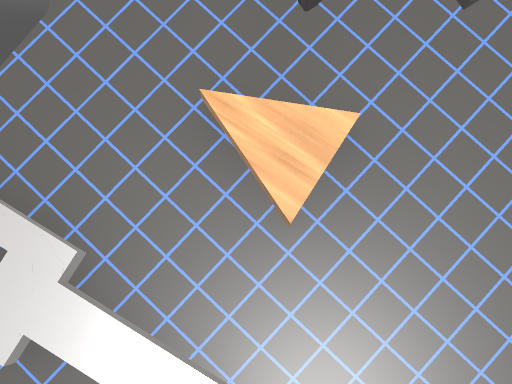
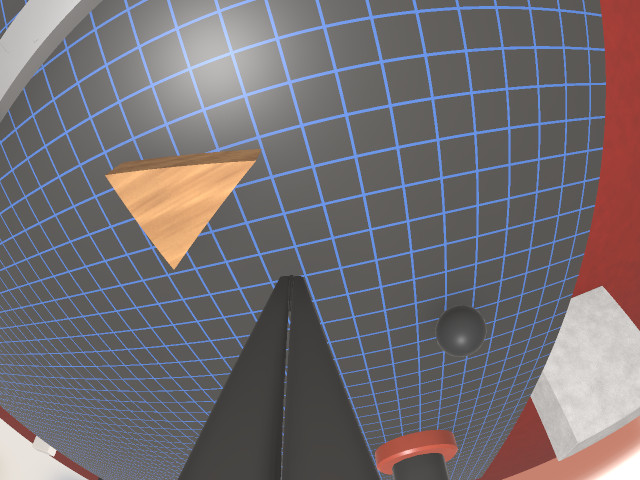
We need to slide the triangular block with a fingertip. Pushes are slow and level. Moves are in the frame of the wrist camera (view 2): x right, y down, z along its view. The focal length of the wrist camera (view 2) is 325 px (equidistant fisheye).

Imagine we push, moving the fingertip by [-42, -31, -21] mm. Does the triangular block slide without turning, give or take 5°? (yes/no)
yes
